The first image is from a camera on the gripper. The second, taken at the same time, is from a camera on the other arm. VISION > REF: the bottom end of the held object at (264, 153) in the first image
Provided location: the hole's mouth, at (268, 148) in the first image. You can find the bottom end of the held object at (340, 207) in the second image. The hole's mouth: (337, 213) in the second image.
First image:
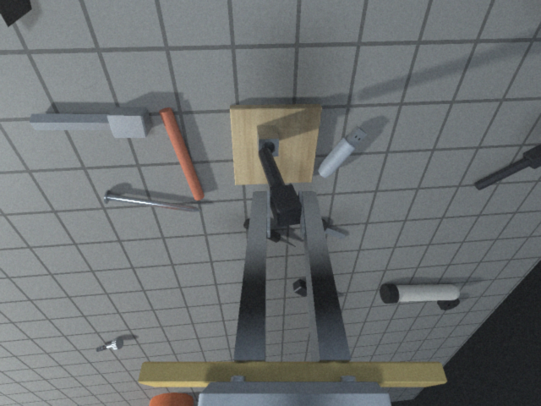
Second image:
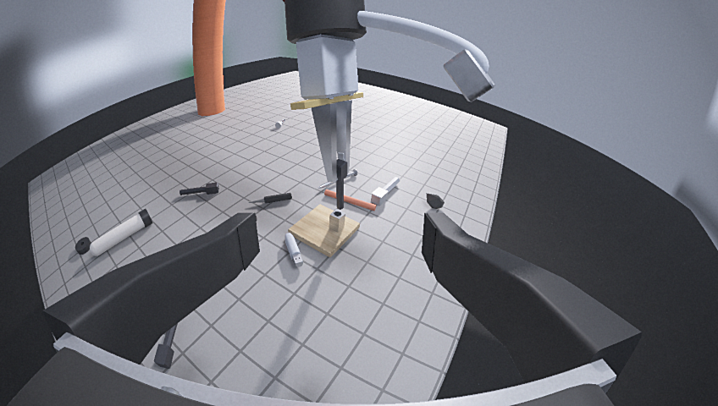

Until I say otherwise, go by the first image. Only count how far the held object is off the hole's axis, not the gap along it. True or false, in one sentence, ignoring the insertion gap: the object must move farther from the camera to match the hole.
True, it must move farther from the camera.
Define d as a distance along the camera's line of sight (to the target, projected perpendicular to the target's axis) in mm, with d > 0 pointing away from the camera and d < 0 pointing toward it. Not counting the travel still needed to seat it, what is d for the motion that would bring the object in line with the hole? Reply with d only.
1.3
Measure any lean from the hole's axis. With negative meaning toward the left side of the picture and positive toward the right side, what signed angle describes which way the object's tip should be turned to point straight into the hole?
+6°
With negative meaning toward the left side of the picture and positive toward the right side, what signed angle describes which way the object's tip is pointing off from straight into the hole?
-6°
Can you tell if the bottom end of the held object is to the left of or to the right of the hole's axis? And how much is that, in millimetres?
left, 3.3 mm
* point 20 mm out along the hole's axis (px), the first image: (271, 164)
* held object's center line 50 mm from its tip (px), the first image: (284, 203)
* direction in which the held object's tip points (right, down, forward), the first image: [-0.21, -0.63, 0.75]
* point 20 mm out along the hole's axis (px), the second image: (338, 199)
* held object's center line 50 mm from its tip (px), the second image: (339, 170)
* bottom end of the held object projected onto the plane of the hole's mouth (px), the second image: (339, 212)
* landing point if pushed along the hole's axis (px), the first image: (263, 147)
